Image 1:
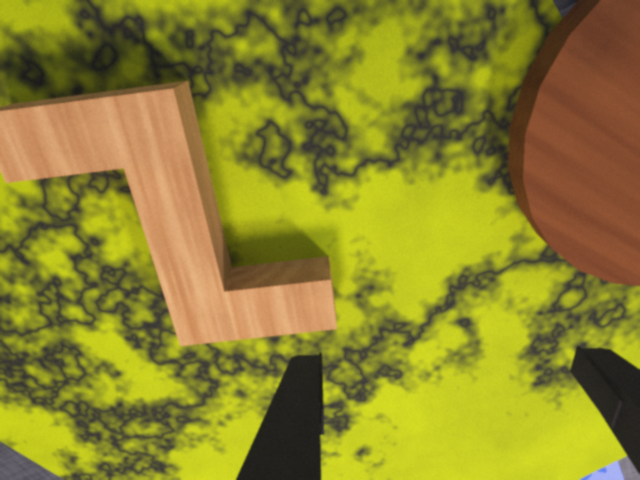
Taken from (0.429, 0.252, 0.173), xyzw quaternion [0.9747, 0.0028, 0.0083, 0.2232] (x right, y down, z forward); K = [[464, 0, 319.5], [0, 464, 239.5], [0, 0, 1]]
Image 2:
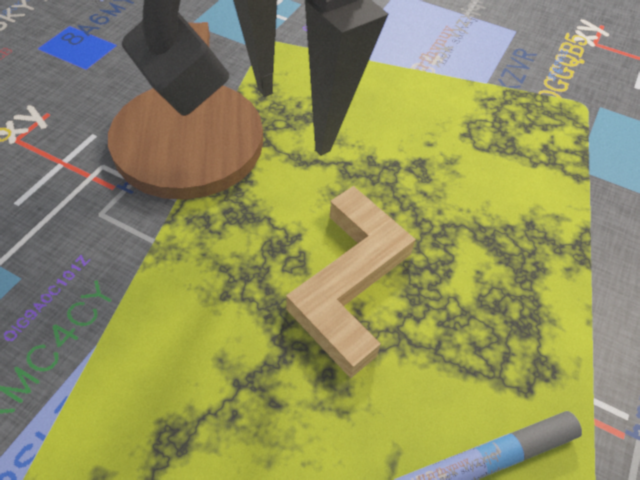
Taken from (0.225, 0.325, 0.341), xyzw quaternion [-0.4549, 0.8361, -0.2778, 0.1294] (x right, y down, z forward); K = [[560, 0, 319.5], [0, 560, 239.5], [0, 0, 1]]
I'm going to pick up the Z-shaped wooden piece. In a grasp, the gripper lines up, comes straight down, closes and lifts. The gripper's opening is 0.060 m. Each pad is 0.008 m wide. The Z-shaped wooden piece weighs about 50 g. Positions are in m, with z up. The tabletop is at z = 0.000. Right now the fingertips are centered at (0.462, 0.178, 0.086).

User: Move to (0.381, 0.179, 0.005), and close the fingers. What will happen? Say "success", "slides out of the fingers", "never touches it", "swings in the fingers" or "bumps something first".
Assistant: success

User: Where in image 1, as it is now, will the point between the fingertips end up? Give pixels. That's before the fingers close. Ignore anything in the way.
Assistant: (189, 220)

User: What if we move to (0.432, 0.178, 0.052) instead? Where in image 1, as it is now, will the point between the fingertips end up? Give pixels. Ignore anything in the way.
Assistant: (320, 286)

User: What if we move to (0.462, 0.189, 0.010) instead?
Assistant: (398, 203)

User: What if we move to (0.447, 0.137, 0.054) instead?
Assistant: (363, 392)

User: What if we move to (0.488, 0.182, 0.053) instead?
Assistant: (505, 276)

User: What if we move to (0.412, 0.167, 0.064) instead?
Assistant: (251, 341)

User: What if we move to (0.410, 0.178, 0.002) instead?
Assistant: (264, 220)

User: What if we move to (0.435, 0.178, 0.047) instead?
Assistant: (330, 277)

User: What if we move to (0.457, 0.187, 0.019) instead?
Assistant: (390, 217)
